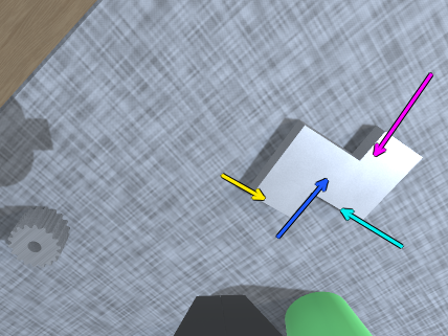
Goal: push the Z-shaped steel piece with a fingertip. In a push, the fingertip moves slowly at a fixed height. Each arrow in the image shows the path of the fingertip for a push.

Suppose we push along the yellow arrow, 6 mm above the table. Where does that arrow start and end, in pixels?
From [222, 175] to [262, 198]

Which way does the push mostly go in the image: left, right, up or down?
right

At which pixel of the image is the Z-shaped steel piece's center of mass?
[331, 173]

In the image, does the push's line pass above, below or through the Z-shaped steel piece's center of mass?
Below it

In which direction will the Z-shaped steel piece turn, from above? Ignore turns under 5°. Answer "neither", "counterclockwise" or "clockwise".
counterclockwise
